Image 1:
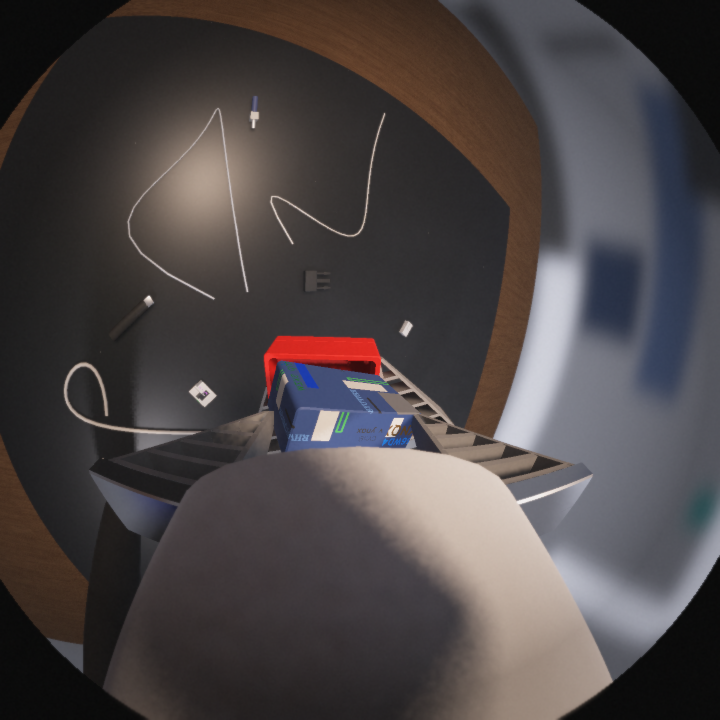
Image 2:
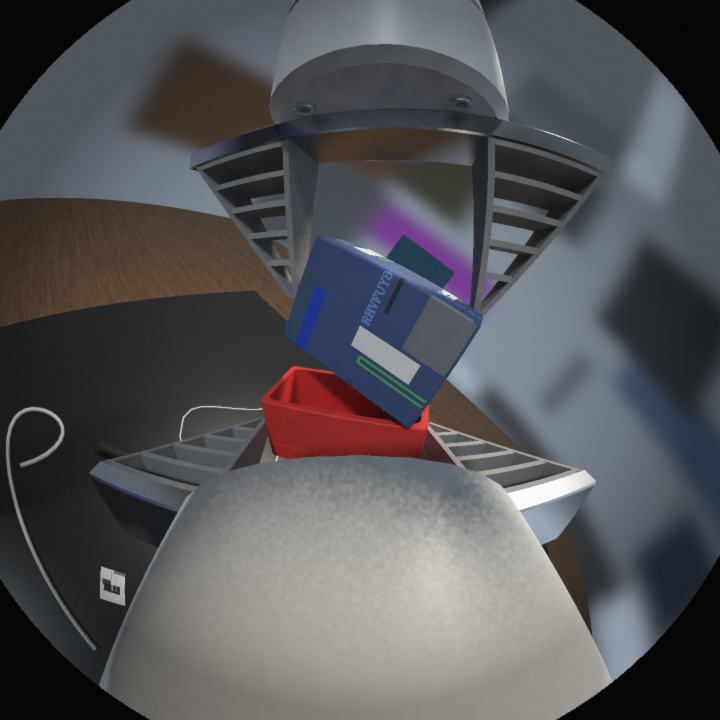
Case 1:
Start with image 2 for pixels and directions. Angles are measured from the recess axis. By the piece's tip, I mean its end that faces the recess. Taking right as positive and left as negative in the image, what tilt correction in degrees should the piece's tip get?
21°
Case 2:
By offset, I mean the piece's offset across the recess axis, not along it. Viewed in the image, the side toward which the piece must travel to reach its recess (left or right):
Left
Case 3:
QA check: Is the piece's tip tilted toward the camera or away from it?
The tip is tilted 6° away from the camera.
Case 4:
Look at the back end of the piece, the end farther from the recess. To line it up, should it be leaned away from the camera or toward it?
Away
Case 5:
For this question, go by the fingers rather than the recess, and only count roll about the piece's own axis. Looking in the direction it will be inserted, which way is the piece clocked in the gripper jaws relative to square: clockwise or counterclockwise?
Clockwise
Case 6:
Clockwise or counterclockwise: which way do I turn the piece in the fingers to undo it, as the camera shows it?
counterclockwise
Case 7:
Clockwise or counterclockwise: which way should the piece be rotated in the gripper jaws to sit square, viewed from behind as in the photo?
Counterclockwise
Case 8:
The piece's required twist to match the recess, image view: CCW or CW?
CCW
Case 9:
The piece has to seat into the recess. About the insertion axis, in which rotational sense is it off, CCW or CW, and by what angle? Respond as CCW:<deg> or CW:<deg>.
CW:17
